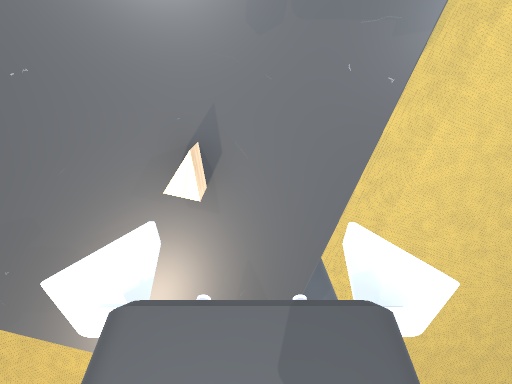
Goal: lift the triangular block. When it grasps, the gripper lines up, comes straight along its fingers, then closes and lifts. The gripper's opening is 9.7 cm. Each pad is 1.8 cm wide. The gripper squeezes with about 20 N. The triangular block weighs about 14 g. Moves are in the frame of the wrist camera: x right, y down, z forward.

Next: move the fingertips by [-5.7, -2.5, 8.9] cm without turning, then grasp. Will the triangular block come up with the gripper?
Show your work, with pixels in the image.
Open fingertips: [123, 187] and [243, 187]
Their height above the table: 3.4 cm
Way in: clear.
The fingers overlap it by 0.6 cm from their tips.
Width at the pads: 2.9 cm
Once gripped, the pads press on it head-on.
Weight: about 14 g
Center of mass: [188, 175]
The pads can hold that.
Answer: Yes

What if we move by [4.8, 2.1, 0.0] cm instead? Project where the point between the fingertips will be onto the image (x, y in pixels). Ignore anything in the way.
[343, 272]

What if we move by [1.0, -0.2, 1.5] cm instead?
[269, 225]

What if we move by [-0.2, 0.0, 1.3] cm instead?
[249, 229]

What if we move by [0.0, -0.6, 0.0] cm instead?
[252, 220]
